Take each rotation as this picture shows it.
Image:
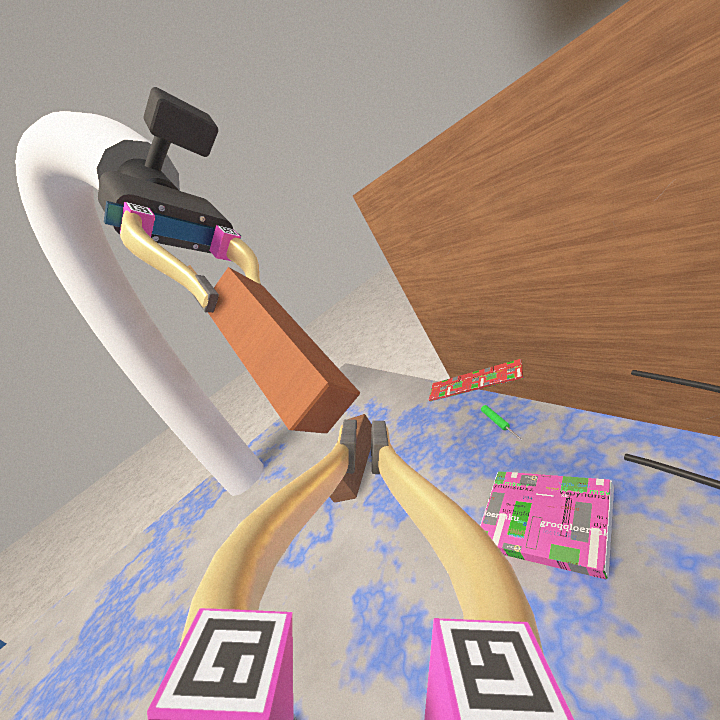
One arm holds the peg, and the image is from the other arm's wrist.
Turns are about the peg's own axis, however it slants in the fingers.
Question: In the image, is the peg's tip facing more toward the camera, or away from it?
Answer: Toward
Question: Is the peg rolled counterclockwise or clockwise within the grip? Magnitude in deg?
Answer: Clockwise, 19 degrees
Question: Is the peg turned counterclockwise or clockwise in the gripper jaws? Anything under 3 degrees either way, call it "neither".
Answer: Clockwise
